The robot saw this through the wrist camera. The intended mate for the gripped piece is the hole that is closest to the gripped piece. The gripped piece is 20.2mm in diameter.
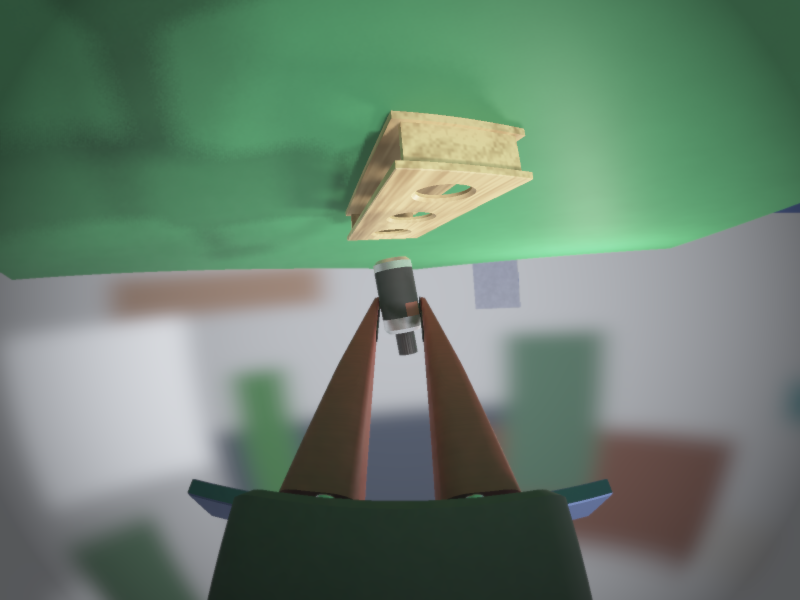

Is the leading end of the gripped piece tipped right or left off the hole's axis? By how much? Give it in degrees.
6° left

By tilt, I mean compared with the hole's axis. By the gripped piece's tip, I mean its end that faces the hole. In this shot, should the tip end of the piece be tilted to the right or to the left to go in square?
It should be tilted to the right.

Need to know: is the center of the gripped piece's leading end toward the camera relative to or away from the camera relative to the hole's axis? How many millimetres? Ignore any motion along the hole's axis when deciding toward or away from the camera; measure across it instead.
Unclear from this view: somewhere between 2.0 mm toward and 9.0 mm away. I'd look again from closer, or from another side.

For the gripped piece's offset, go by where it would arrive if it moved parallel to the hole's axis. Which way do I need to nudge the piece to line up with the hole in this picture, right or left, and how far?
Right, 12.5 mm

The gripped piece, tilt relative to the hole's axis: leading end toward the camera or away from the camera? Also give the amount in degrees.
2° away

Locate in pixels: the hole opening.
(411, 217)

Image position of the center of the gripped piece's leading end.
(391, 259)

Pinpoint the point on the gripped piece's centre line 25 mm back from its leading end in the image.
(399, 306)

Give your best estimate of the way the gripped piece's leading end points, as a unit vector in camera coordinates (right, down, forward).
[-0.18, -0.98, 0.00]

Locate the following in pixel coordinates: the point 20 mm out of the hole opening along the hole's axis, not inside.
(414, 254)

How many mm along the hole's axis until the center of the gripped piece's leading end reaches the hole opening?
21.8 mm

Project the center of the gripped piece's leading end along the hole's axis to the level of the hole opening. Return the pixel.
(388, 219)
